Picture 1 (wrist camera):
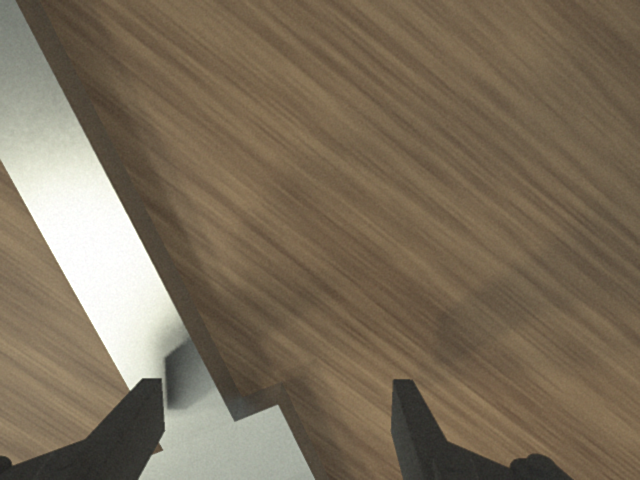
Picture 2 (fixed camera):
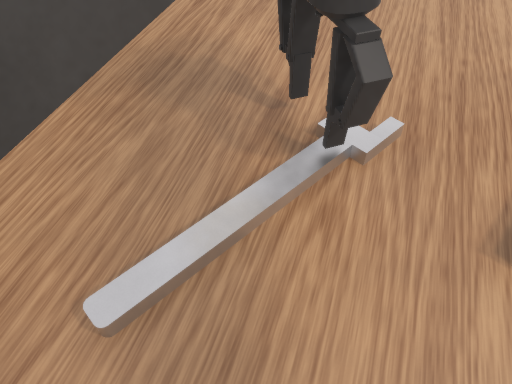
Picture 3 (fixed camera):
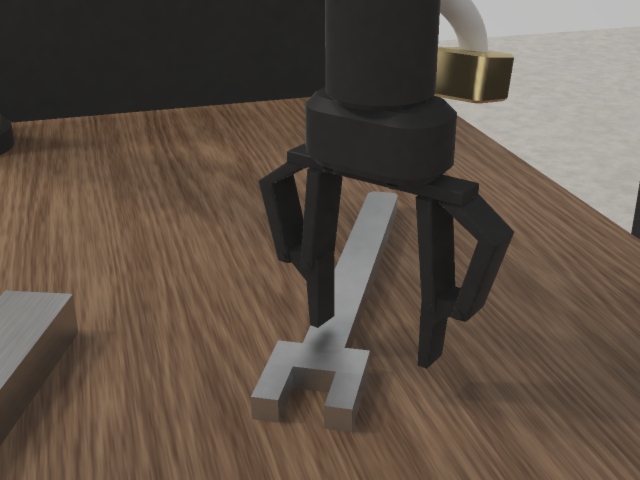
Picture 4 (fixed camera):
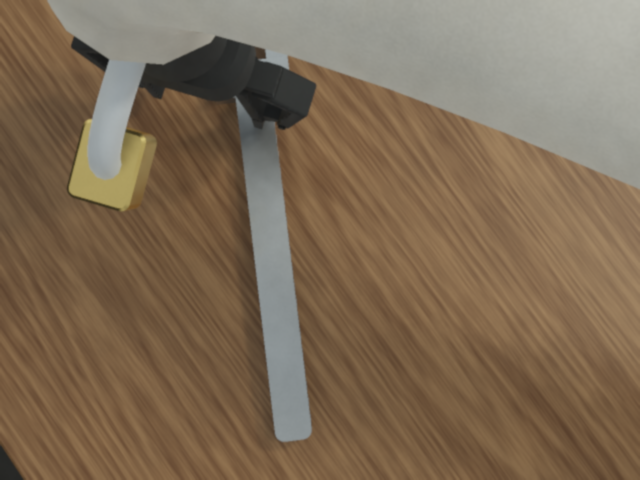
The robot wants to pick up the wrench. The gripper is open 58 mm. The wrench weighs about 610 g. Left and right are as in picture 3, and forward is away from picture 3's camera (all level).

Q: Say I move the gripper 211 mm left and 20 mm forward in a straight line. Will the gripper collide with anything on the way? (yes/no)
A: yes
